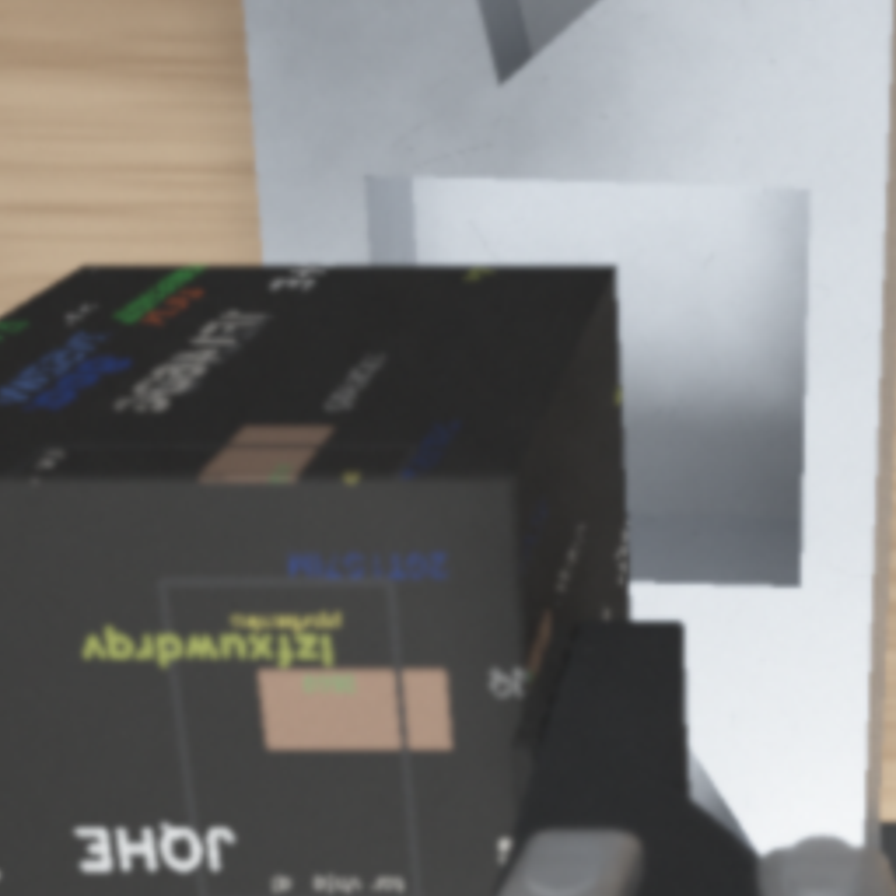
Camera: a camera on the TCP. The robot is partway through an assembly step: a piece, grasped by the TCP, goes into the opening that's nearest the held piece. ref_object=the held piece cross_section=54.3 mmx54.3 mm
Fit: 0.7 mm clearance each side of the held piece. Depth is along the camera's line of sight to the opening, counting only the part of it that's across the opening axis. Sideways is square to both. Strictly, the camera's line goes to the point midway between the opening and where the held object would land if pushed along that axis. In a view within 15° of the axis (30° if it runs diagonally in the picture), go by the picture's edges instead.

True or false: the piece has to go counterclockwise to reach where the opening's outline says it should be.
False.

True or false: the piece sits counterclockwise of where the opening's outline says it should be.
True.

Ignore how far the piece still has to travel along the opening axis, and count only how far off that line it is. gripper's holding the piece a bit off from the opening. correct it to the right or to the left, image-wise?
to the right
